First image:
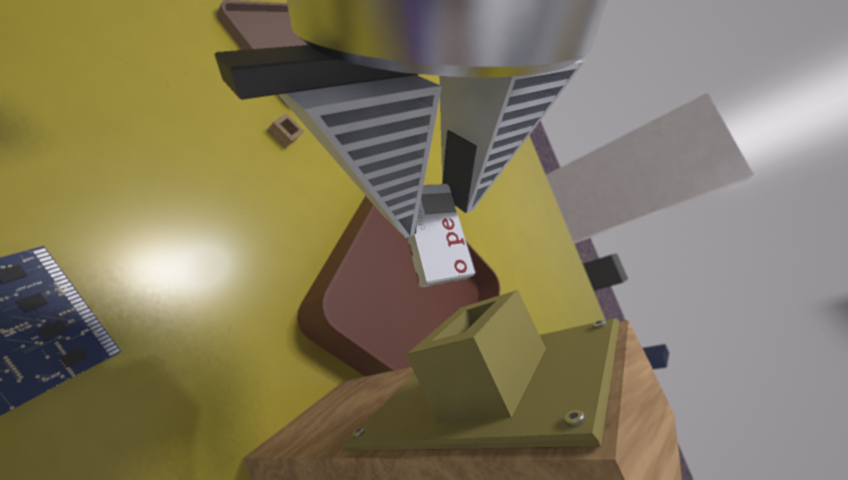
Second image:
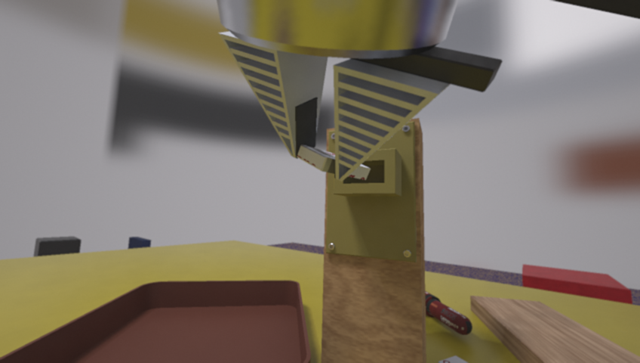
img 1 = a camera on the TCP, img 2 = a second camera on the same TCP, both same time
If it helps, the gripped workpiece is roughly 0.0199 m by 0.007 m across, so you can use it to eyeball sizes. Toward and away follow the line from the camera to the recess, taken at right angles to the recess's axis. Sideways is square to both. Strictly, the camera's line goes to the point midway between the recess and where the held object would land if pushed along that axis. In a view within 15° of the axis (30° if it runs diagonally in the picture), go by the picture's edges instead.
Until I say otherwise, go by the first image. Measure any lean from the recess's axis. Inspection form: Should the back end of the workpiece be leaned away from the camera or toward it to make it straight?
The back end should be leaned 14.5° toward the camera.
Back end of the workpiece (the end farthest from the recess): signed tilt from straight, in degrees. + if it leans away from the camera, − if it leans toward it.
14.5°
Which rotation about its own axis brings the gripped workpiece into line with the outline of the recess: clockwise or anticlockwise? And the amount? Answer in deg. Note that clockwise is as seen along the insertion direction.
Anticlockwise, 26.5 degrees
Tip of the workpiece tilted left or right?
Left
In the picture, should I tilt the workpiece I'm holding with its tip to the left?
No
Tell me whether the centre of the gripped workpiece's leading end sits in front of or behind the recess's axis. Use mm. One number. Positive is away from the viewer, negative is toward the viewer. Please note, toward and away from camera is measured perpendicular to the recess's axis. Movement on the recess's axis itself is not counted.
0
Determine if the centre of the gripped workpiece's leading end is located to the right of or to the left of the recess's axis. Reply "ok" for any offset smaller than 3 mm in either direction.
ok
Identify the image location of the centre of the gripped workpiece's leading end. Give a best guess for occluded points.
(447, 281)
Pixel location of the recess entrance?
(465, 319)
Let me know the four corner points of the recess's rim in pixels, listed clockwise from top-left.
(431, 341), (466, 309), (496, 300), (465, 332)
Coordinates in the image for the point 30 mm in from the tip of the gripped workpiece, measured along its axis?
(427, 206)
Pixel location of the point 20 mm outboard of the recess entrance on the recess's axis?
(442, 269)
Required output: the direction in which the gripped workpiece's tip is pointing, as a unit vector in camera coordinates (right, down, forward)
[0.25, 0.93, -0.27]
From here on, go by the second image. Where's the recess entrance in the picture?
(363, 172)
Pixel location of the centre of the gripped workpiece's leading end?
(355, 168)
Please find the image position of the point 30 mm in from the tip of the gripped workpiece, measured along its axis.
(321, 159)
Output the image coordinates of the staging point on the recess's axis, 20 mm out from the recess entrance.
(353, 167)
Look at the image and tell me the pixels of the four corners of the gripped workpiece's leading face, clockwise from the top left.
(346, 158), (369, 169), (366, 178), (343, 167)
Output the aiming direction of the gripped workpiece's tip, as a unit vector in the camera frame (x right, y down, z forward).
[0.67, 0.10, 0.74]
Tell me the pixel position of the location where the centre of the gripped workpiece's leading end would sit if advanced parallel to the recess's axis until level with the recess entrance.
(363, 171)
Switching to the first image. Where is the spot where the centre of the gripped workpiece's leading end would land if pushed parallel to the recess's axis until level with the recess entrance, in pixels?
(465, 319)
